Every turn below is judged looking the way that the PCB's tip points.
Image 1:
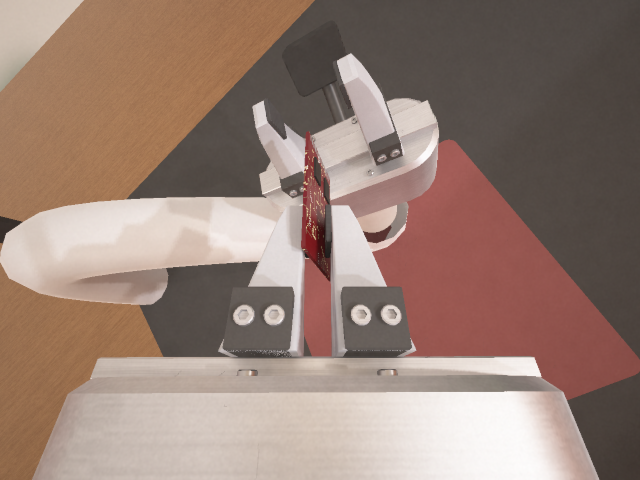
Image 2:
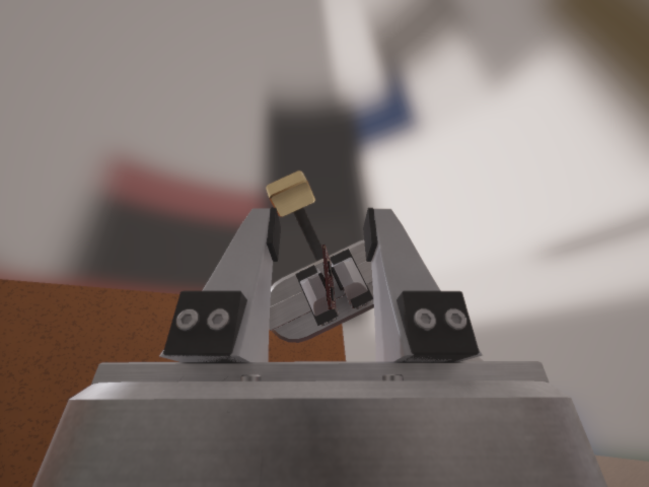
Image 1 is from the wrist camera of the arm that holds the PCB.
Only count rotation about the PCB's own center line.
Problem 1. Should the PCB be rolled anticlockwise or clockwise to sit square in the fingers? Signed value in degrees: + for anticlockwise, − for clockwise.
-19
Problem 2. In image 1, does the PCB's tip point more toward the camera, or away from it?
Away
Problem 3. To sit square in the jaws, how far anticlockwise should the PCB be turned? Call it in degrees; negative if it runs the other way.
-19
